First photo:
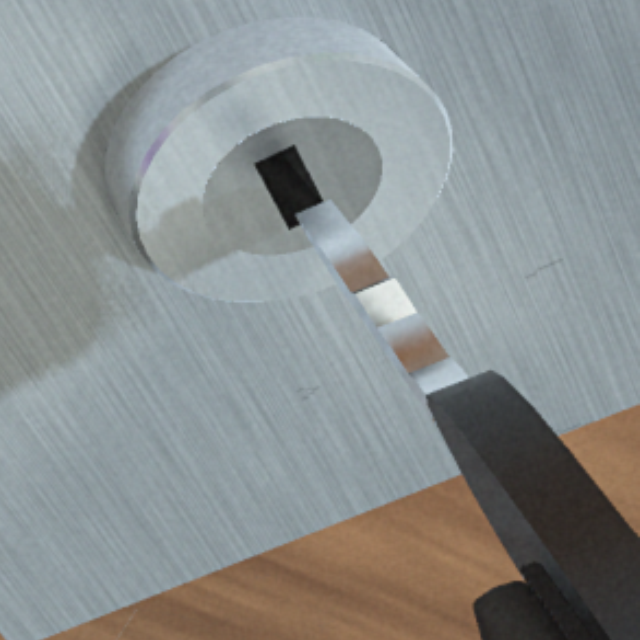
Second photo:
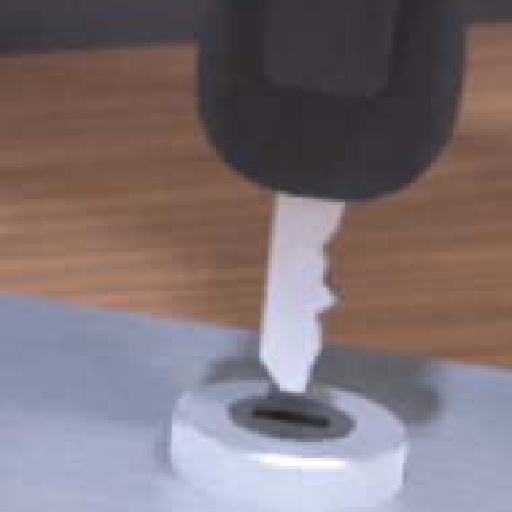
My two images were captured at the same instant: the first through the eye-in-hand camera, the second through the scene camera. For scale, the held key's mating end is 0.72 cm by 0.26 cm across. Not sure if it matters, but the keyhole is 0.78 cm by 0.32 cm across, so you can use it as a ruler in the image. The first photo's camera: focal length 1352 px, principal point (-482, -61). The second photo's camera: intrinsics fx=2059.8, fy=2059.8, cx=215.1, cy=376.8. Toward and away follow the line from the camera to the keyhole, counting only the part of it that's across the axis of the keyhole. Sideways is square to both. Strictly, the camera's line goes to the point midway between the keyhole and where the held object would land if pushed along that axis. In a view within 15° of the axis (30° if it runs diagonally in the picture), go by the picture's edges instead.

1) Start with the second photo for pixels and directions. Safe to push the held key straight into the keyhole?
Yes. It's lined up and straight, so guide it straight in.
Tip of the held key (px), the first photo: (317, 216)
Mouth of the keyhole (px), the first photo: (291, 187)
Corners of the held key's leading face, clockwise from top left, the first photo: (295, 214), (330, 199), (340, 218), (304, 233)
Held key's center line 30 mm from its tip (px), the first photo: (589, 589)
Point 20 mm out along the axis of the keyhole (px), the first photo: (452, 390)
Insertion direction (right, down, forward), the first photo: [-0.01, -0.48, 0.88]
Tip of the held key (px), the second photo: (294, 387)
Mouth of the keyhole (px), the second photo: (291, 418)
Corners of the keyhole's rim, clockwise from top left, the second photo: (256, 407), (331, 419), (326, 429), (251, 417)
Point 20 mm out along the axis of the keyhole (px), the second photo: (313, 229)
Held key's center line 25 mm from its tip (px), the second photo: (321, 145)
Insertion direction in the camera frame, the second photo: [-0.10, 0.94, 0.33]
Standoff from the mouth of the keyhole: 3.4 mm
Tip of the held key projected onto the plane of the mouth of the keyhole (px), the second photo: (290, 418)
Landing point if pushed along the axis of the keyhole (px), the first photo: (294, 187)
